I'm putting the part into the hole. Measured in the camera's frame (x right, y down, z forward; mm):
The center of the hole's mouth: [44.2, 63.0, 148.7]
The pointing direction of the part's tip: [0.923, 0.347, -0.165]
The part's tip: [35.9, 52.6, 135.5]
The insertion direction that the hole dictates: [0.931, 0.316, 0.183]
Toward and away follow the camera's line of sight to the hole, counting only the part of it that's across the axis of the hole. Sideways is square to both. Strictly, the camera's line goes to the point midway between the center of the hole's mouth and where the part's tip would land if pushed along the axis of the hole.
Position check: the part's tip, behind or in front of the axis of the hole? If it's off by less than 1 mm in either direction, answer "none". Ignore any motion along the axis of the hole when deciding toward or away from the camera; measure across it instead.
in front
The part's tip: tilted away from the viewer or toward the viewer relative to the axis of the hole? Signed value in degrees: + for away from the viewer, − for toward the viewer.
-18.6
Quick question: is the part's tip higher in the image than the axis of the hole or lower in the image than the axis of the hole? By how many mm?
higher, 3.5 mm
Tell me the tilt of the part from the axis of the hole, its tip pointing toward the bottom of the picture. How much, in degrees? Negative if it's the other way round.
7.8
